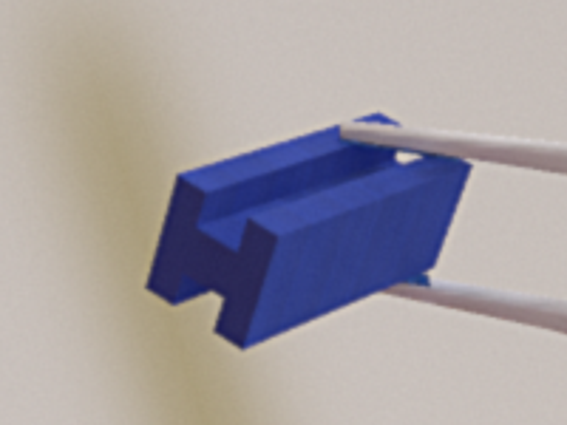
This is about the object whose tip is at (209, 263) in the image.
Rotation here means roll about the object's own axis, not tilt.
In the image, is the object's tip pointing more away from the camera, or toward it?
toward

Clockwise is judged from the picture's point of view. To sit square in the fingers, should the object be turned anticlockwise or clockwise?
anticlockwise

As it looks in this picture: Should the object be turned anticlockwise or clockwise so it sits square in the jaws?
anticlockwise
